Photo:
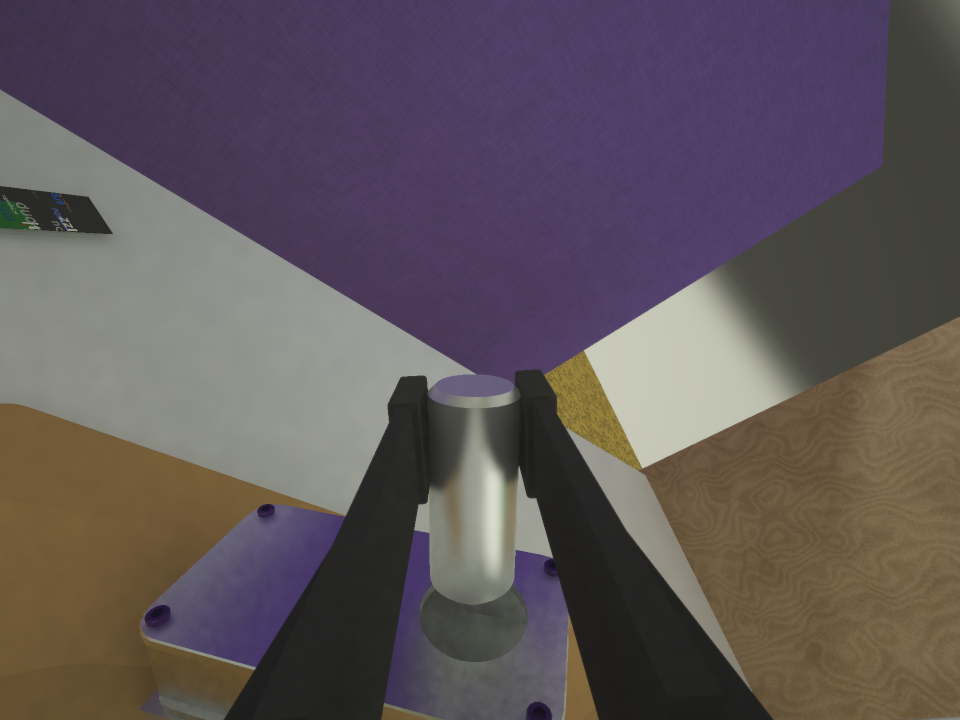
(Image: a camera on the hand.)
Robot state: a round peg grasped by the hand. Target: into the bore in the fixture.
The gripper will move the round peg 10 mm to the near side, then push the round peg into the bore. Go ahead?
Not yet. Swing the round peg's rear end 6° to the near side, pivoting on its leading end. Then make that move, and slide it straight in.
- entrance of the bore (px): [473, 610]
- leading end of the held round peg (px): [472, 578]
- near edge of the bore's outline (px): [471, 661]
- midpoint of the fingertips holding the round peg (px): [473, 418]
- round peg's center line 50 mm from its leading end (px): [474, 412]
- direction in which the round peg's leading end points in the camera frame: [-0.01, 0.97, 0.25]
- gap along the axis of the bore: 1 mm
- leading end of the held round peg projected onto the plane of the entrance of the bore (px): [471, 581]
